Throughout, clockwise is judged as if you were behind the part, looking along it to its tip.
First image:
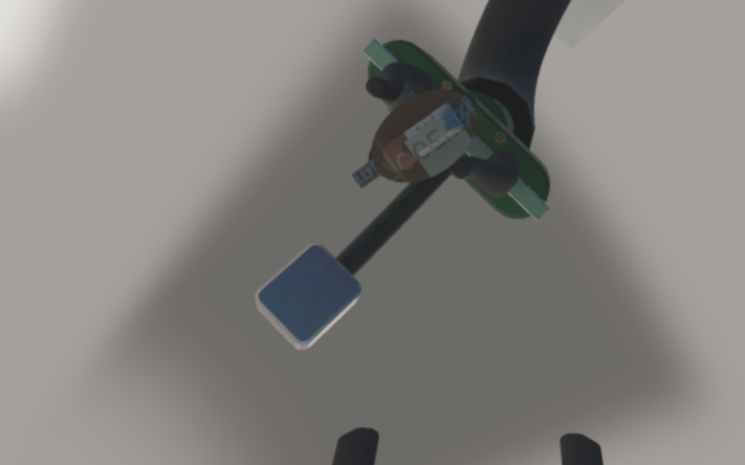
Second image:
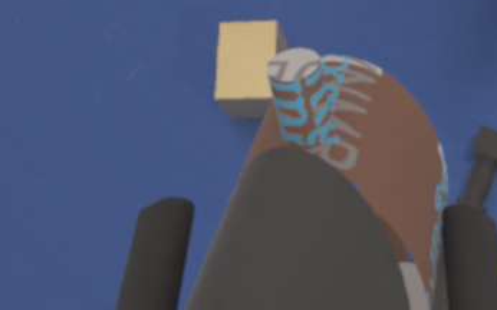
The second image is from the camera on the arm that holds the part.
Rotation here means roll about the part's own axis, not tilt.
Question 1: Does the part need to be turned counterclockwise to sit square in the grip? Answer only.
no
